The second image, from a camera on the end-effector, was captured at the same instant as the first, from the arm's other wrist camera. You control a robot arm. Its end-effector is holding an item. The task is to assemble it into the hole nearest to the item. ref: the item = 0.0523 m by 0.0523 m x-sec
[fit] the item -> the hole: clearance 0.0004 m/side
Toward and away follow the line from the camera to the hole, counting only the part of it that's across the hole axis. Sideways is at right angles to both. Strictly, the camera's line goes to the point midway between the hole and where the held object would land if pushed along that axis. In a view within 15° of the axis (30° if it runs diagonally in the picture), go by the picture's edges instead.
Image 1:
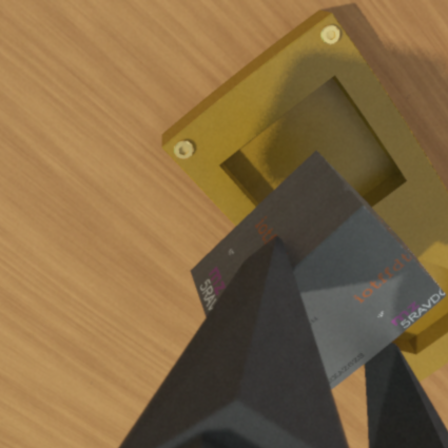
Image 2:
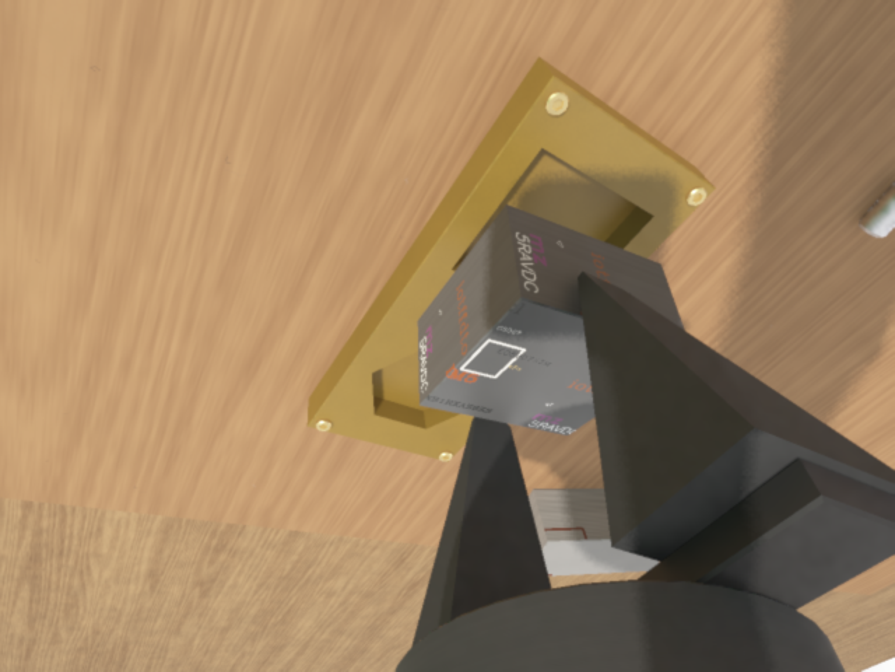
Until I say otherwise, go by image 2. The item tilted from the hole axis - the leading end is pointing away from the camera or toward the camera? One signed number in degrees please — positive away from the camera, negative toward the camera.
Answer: -8
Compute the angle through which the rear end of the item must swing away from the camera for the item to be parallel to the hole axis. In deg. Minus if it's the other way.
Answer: -8
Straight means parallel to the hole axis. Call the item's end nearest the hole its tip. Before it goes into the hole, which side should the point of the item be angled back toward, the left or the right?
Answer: It should be angled back toward the left.
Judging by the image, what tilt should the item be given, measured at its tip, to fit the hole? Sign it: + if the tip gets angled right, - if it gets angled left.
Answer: -9°
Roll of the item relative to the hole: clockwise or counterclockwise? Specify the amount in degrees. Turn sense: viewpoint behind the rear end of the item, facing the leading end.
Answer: Counterclockwise, 6°
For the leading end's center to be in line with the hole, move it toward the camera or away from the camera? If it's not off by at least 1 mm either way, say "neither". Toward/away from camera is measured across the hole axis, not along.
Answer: Away
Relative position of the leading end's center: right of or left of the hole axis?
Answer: Left
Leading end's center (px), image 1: (302, 252)
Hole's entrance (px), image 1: (318, 172)
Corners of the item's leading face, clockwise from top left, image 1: (189, 269), (315, 149), (400, 238), (291, 333)
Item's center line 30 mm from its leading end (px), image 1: (340, 315)
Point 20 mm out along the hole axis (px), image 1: (333, 192)
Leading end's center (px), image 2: (533, 292)
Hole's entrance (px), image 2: (552, 243)
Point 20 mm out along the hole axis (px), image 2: (568, 276)
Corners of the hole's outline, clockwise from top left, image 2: (542, 147), (654, 216), (559, 317), (451, 269)
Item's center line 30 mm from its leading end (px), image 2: (548, 378)
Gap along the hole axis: 36.9 mm
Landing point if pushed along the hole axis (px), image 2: (507, 225)
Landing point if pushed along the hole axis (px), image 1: (280, 206)
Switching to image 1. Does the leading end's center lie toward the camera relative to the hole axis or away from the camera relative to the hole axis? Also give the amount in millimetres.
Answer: Away, 4.2 mm
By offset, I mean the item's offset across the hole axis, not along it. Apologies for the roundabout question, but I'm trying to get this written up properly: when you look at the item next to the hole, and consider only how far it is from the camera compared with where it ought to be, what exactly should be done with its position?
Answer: Move it closer to the camera
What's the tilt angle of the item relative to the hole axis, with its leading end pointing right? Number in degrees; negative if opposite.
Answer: -3
